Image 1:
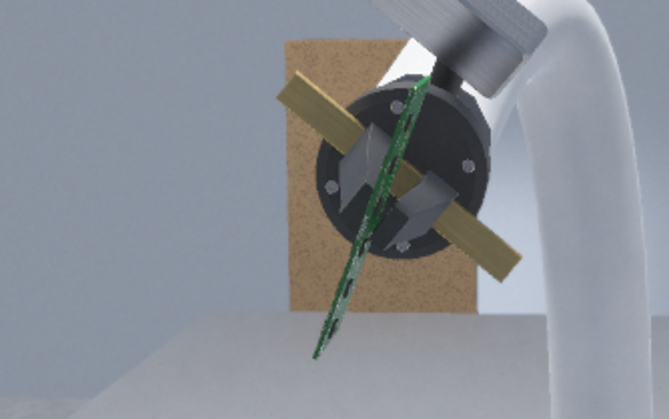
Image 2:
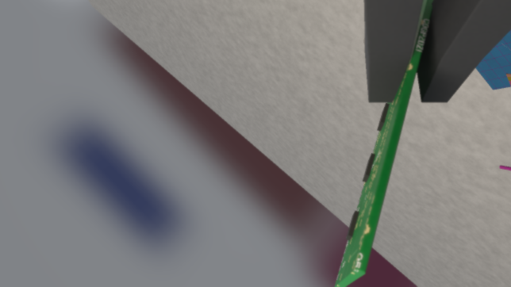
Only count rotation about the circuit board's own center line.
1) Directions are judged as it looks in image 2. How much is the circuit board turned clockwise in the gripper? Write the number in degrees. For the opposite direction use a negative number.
19
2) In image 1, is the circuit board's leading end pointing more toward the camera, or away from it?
Toward
